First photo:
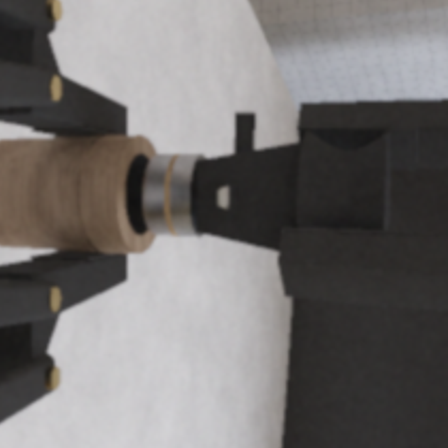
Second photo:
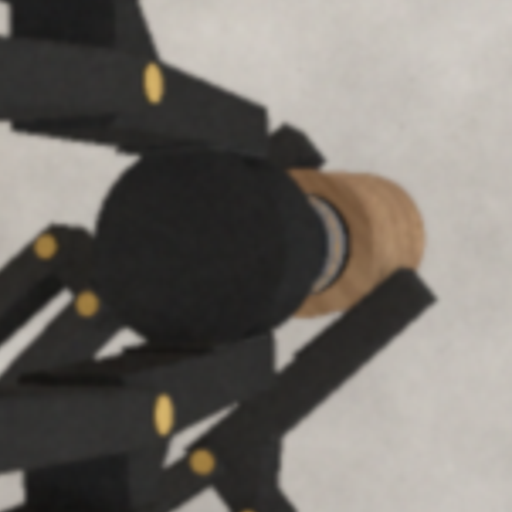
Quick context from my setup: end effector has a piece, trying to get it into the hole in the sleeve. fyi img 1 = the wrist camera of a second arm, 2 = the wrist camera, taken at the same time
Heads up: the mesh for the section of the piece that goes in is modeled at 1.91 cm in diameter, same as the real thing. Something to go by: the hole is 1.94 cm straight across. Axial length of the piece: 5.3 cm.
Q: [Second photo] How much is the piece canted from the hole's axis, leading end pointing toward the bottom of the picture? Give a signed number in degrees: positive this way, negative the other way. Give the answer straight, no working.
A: 1.1

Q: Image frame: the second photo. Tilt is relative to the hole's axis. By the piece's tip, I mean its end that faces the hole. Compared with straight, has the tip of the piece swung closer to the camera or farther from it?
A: farther

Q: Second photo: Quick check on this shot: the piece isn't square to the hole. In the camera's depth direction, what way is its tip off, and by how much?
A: Away from the camera, 3.4°
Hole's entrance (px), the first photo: (141, 194)
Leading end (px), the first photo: (156, 194)
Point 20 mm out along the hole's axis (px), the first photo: (223, 195)
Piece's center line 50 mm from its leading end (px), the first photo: (373, 199)
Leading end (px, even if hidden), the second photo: (295, 244)
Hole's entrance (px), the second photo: (302, 244)
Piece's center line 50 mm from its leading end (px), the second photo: (194, 247)
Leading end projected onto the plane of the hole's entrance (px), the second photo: (302, 244)
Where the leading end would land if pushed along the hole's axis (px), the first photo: (141, 194)

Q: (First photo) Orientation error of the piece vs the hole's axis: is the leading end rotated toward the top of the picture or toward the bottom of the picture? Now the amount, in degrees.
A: Up, 1.0 degrees

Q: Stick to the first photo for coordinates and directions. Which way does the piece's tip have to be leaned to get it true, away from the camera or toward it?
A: Away

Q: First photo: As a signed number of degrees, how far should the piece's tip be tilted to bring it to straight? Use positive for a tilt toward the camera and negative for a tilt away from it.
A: -3.5°
